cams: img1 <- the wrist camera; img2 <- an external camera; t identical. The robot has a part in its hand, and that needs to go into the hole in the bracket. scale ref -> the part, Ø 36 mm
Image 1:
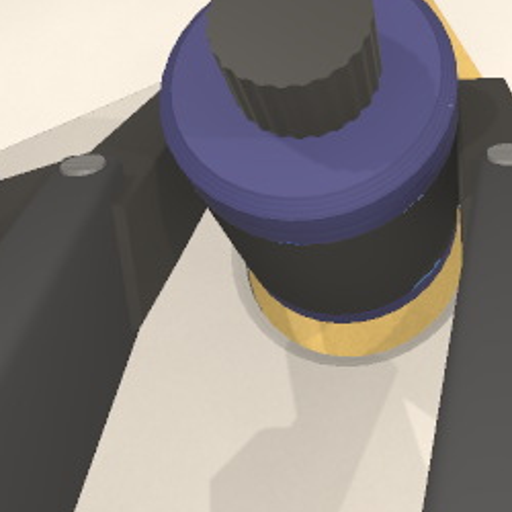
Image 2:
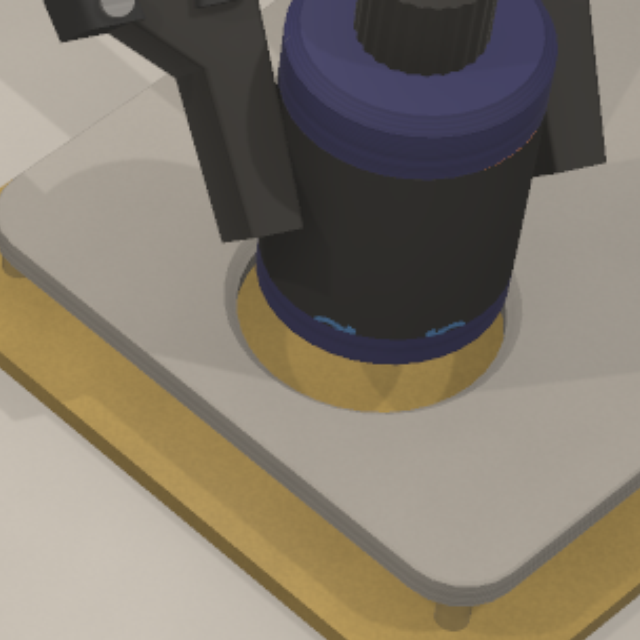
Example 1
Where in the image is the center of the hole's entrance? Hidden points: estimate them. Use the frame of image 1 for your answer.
(355, 238)

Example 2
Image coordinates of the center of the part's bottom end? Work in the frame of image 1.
(351, 218)

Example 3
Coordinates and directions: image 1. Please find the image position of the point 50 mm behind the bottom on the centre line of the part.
(306, 68)

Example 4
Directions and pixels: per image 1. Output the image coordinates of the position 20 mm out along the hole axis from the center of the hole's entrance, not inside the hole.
(341, 194)

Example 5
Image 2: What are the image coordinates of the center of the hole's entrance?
(372, 299)

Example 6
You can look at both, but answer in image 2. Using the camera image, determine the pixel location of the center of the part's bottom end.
(380, 277)

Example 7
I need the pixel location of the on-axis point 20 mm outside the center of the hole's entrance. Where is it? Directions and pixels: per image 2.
(388, 204)

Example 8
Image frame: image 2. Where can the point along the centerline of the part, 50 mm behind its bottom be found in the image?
(422, 24)

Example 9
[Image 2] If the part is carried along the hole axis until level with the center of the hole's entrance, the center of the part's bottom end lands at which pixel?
(376, 306)

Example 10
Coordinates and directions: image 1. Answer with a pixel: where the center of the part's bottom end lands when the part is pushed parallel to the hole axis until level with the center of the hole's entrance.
(355, 231)

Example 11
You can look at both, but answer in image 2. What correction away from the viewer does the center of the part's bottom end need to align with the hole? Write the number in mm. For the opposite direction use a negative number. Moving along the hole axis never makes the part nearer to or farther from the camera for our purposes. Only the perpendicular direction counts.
1.2

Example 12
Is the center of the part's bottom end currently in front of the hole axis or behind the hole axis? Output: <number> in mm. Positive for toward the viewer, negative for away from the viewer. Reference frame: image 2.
1.2

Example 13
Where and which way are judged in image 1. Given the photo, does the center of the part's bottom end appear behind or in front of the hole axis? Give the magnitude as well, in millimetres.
behind, 1.3 mm

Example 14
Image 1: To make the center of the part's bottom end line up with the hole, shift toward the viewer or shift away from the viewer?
toward

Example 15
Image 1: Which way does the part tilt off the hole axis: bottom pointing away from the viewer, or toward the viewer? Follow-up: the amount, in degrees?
0°
